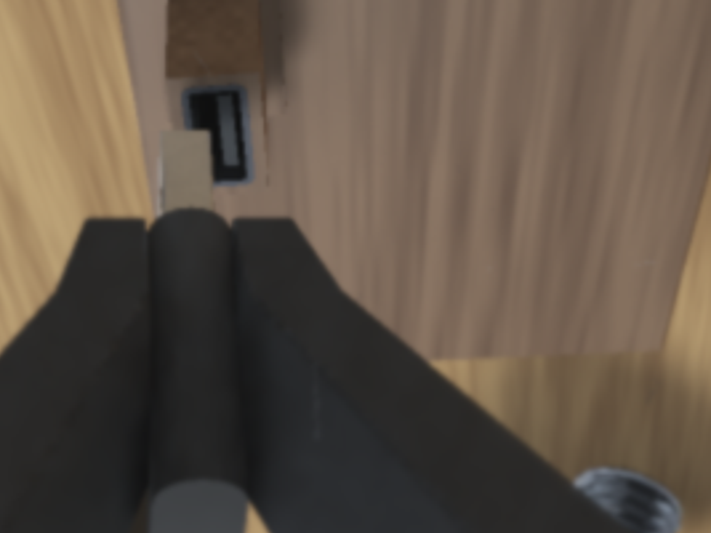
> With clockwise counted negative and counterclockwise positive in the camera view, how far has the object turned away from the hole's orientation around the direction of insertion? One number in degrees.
-8°
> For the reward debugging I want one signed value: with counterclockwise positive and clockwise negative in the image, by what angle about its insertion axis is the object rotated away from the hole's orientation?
-8°
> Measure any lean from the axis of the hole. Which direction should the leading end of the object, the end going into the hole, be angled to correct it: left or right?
right
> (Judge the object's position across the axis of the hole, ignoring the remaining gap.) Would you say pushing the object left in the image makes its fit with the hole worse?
Yes
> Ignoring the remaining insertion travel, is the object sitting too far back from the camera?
No.
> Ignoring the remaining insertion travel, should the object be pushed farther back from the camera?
Yes.
